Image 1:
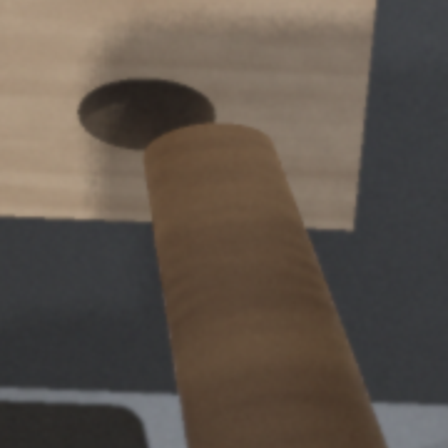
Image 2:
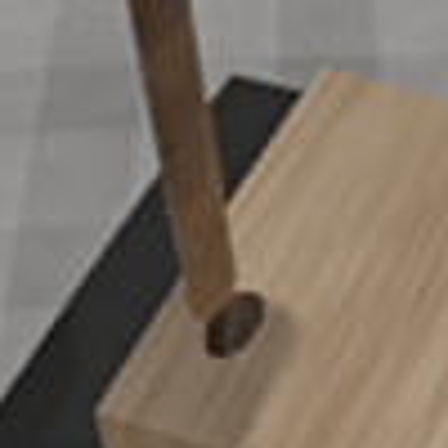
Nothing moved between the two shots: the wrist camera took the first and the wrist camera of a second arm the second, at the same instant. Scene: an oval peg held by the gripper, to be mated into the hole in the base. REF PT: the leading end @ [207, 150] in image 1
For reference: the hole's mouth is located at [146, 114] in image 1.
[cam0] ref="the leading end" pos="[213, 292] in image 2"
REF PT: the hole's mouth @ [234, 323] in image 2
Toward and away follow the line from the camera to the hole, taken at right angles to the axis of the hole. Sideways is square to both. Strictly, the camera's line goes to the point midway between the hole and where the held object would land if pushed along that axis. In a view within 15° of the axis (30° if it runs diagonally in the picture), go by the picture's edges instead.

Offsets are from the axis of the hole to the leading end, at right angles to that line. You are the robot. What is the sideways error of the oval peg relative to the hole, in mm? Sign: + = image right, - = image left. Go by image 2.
-2.1 mm

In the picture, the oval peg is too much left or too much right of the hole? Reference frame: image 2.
Too much left

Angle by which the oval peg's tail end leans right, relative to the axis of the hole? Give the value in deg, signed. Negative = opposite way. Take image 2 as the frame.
-4

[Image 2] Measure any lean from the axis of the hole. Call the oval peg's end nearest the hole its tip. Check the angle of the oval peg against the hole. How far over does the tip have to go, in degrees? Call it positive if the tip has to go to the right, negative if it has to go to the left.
-4°

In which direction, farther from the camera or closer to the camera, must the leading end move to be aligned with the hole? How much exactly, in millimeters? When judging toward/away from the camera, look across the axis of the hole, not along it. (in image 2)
3.4 mm farther

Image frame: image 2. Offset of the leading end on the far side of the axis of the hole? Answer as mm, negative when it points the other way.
-3.4

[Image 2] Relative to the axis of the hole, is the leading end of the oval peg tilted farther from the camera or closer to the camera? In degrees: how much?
3° closer

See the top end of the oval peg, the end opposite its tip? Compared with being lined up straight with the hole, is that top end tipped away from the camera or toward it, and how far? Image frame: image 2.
Away from the camera, 3 degrees.

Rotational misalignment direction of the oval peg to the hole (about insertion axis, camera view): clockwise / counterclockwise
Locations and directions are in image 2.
counterclockwise

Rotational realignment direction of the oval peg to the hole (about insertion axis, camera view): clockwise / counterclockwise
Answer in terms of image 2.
clockwise
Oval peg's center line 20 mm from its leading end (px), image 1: [236, 259]
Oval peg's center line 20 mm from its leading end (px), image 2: [187, 157]
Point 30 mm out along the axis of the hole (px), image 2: [217, 135]
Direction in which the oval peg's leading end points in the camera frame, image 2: [0.03, 0.58, 0.82]
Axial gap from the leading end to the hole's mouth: 9.6 mm
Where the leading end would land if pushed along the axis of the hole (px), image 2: [219, 346]
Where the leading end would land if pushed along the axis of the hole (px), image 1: [194, 118]

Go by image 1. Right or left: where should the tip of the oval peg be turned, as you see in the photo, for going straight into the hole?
left
